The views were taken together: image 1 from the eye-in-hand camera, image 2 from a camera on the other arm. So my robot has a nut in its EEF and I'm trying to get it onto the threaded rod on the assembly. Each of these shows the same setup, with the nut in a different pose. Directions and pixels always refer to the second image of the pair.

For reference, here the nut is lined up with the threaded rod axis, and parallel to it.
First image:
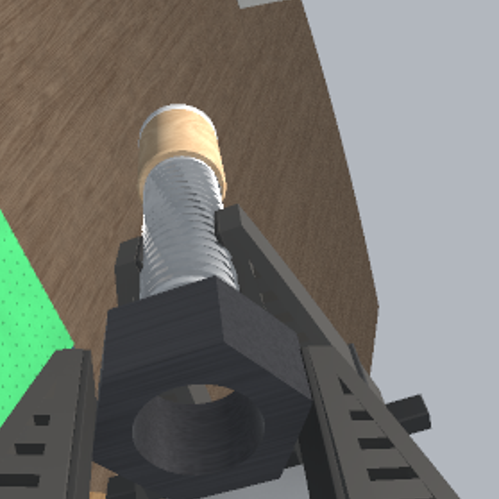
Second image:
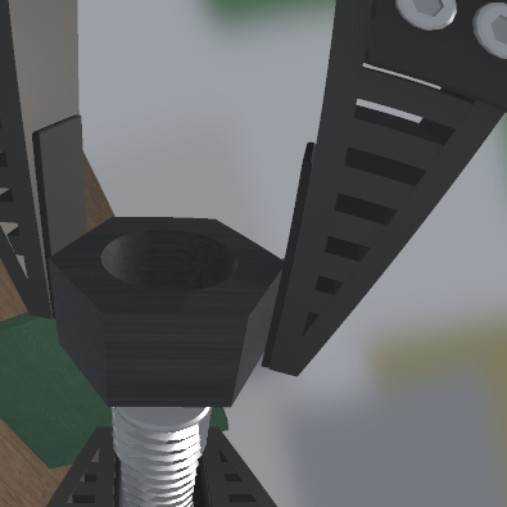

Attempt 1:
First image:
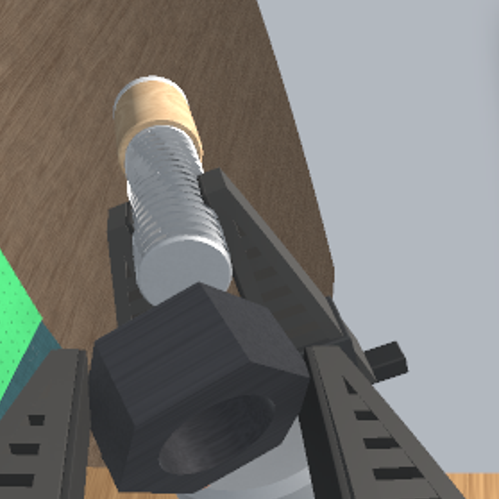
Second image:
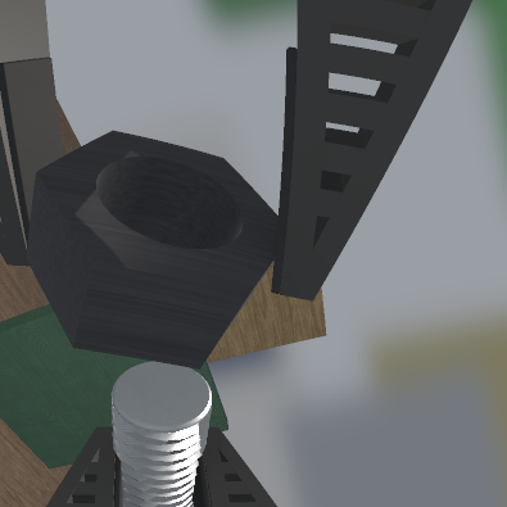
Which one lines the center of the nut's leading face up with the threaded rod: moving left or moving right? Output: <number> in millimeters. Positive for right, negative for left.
4
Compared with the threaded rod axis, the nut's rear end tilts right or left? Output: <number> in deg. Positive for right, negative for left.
15
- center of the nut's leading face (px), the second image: [140, 279]
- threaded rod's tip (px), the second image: [162, 391]

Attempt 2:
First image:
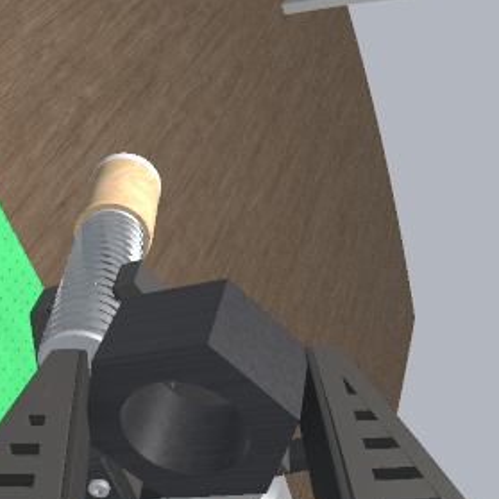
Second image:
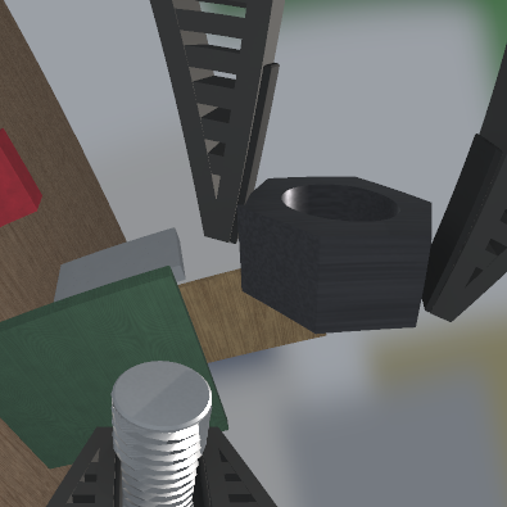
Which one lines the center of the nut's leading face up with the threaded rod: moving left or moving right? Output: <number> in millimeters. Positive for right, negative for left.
-29
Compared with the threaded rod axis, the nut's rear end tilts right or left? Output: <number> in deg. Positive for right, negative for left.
-10
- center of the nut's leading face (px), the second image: [336, 285]
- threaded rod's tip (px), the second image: [162, 391]

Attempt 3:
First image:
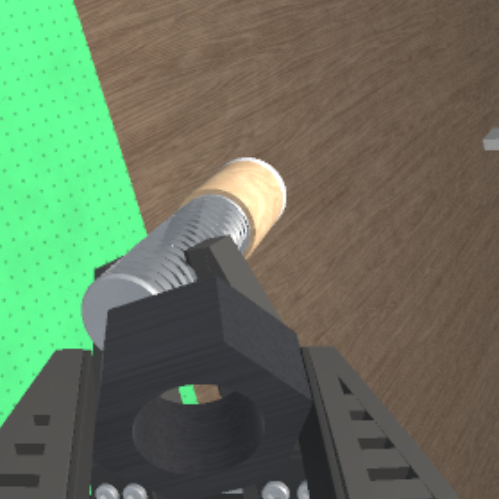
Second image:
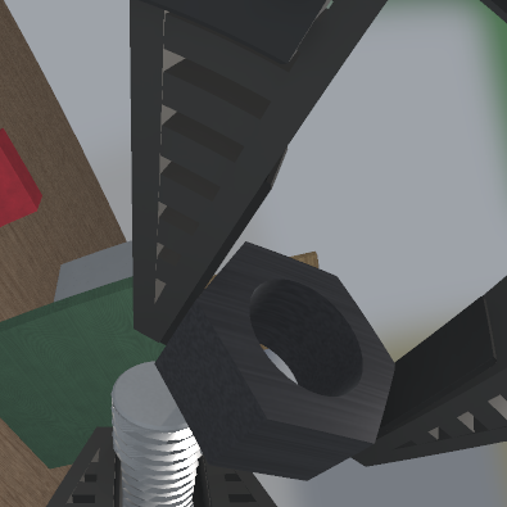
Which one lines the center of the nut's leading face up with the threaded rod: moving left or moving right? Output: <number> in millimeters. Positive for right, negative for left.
-16
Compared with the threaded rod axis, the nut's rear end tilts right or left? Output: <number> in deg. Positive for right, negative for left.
20
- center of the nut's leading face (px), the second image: [253, 387]
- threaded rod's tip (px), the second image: [162, 391]
